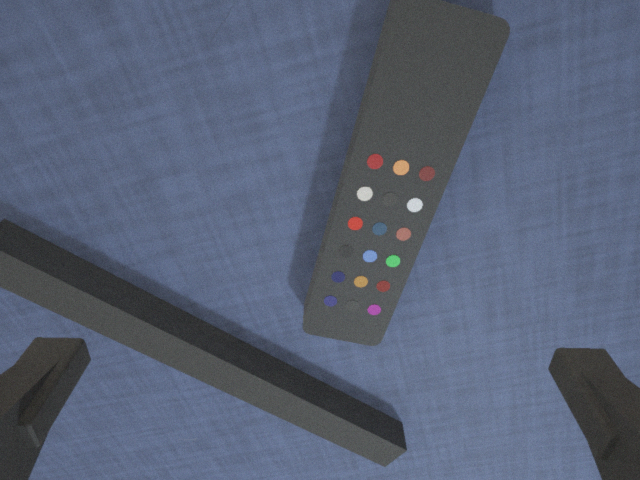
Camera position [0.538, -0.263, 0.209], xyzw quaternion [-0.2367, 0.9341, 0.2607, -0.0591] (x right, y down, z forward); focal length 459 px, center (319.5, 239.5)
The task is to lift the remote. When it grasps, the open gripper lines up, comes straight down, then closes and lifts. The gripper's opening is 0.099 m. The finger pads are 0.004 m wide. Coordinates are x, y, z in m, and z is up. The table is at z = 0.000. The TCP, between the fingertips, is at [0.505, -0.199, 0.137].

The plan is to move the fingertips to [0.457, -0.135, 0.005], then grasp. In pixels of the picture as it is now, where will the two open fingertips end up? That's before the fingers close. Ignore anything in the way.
[255, 281] and [435, 285]

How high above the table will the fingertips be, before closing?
0.005 m

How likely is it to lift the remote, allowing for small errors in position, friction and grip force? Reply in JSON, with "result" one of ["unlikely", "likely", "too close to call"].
{"result": "likely"}

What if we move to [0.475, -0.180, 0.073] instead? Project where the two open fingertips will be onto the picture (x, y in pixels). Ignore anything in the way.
[234, 284] and [502, 290]

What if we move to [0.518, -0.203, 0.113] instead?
[83, 252] and [481, 260]

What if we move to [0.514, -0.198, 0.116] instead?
[88, 279] and [483, 287]

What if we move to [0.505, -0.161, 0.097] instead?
[114, 337] and [416, 343]
